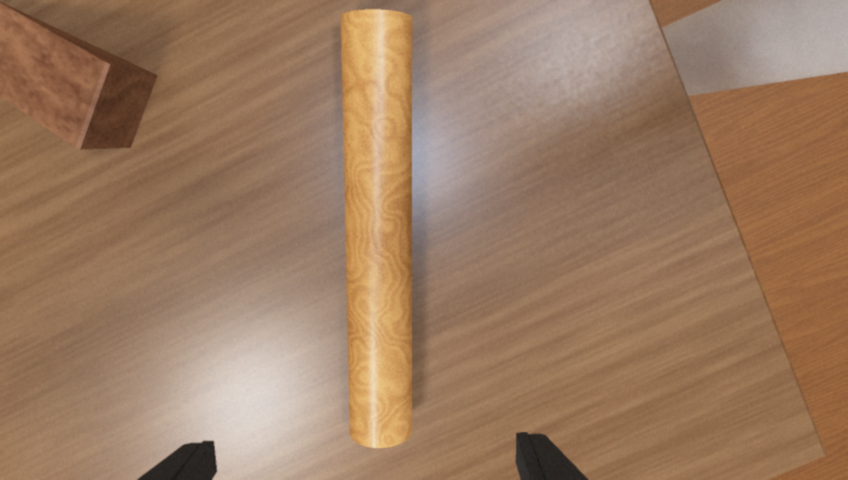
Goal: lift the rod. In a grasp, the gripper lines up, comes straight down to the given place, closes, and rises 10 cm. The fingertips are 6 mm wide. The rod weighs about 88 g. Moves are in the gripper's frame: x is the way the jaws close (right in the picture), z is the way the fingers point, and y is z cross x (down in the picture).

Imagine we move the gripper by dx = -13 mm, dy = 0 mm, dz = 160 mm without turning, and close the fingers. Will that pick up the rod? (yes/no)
no

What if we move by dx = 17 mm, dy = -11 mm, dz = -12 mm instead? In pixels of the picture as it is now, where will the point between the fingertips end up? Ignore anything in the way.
(478, 419)

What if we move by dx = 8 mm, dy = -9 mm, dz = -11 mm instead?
(411, 433)

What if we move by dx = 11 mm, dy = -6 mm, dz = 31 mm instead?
(433, 339)

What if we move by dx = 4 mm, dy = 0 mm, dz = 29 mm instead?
(401, 372)

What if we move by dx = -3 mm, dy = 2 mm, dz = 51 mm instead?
(375, 345)

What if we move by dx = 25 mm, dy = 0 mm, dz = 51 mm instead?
(488, 334)
